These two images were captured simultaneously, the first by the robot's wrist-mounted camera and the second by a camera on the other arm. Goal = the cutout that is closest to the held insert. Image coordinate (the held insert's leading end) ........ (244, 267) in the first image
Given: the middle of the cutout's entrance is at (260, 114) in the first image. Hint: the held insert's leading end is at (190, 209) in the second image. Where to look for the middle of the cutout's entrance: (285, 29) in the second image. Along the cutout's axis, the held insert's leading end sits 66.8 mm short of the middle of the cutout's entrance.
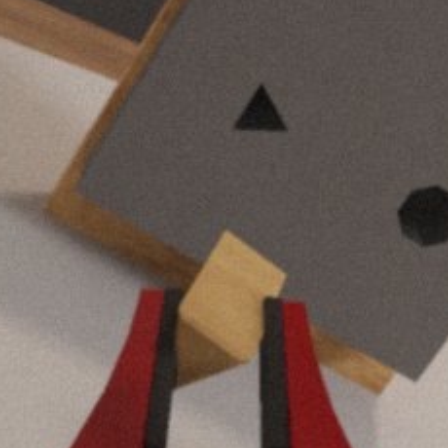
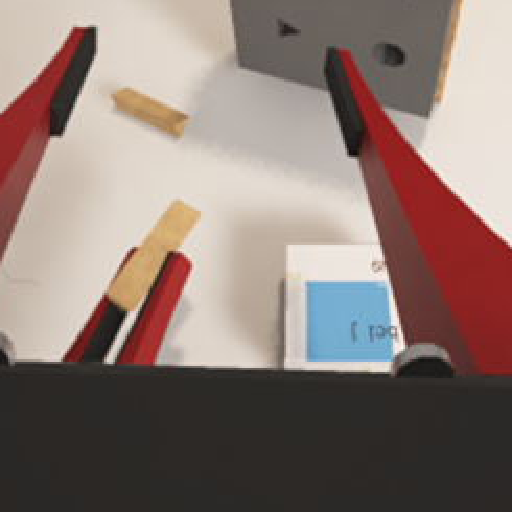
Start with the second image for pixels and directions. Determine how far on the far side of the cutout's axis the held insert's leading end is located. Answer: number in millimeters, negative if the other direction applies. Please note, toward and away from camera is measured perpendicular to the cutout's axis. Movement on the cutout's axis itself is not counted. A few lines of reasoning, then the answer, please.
The second image: leading end at (190, 209), cutout at (285, 29)
The first image: leading end at (244, 267), cutout at (260, 114)
Let g be the gap along the axis, d the offset away from the second image's camera, and s the offset to the right in the second image
s ≈ -2.0 mm
In the second image it looks 53.9 mm out along the axis: 0.79 g + 0.61 d = 53.9
In the first image it looks -2.5 mm across the axis (right is positive): -0.8 d + 0.61 s = -2.5
Solving: g = 67.0 mm, d = 1.6 mm
=> +1.6
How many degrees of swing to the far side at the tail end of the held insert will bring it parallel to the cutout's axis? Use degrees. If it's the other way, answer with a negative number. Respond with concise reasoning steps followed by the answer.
If it were straight, the held insert would be seen about 69° from end-on
It's seen about 72° from end-on
Its tail end leans 72 - 69 = 3° to the far side, so its leading end points to the near side
=> -3
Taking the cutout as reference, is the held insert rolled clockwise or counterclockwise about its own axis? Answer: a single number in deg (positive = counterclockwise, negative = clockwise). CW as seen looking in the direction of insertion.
+26
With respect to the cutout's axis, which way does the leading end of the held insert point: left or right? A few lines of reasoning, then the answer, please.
Leading end at (190, 209)
20 mm back along its center line: (143, 274)
If it were straight, that would be at (154, 280)
The difference has a component of 13.2 px left
At about 4.05 px/mm, that's 13.2 / 4.05 = 3.3 mm
Its tail end leans asin(3.3 / 20) = 9° that way, so its leading end points right
=> Right
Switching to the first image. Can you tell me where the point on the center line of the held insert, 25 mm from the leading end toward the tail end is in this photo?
(206, 341)
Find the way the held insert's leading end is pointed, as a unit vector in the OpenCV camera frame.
[0.07, -0.27, 0.96]
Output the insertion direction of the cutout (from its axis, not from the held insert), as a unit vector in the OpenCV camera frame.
[-0.08, -0.36, 0.93]
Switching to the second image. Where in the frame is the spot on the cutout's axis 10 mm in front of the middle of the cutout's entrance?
(274, 51)
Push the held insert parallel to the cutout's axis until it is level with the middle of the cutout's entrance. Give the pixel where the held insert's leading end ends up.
(279, 29)
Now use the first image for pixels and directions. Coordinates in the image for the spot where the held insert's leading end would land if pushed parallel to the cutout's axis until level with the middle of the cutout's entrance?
(245, 111)
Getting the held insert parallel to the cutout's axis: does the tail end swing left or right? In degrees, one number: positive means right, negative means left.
+8
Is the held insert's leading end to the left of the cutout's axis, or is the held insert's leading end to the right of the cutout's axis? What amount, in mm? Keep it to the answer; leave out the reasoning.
Left, 2.5 mm
